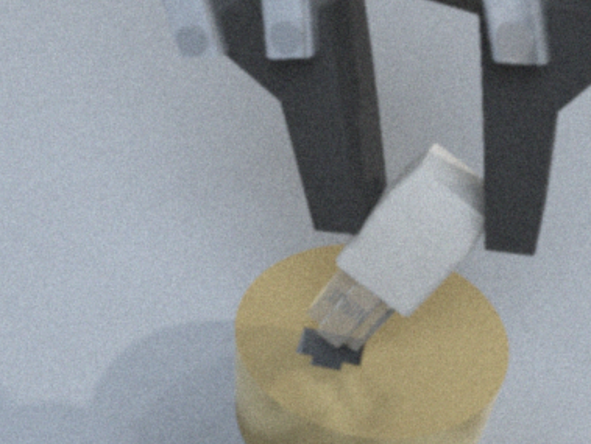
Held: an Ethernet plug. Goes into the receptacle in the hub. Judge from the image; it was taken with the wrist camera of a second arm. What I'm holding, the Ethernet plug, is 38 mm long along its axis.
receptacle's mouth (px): (331, 346)
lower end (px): (336, 323)
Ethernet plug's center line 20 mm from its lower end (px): (396, 255)
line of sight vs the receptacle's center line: 45.1°
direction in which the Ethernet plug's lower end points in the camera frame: [-0.44, 0.61, 0.66]
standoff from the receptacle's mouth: 5.1 mm
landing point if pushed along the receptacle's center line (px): (333, 342)
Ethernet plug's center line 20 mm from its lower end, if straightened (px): (347, 236)
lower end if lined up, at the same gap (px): (334, 326)
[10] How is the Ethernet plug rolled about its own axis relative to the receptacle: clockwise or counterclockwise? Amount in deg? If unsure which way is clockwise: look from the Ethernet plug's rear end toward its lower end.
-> 9.8° clockwise
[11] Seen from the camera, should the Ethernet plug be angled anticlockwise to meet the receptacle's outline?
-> Yes
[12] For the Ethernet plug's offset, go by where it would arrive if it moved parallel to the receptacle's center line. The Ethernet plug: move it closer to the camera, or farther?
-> Closer
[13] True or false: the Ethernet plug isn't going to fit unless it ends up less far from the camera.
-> True
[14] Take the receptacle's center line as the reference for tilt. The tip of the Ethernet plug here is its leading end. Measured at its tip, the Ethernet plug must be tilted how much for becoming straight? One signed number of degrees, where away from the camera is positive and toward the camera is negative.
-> -3.0°
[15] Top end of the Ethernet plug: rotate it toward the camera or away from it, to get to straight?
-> Away
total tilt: 25.4°
